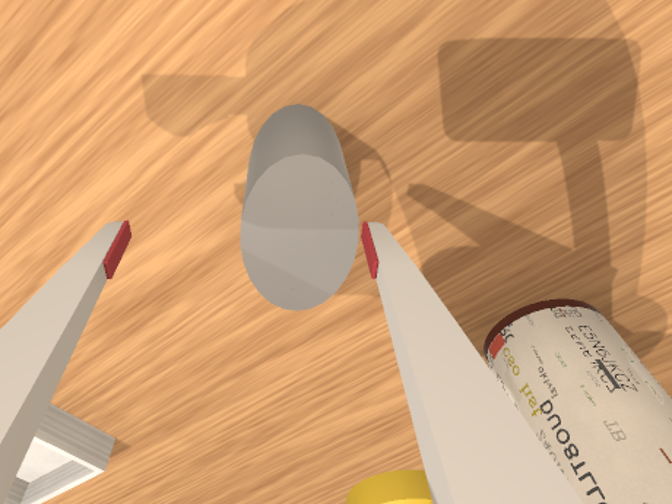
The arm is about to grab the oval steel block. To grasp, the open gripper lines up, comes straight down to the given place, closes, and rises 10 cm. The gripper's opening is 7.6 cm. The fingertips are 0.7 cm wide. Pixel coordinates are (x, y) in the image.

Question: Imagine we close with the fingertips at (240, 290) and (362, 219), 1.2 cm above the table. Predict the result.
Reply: A finger catches its edge, and pushes it aside.
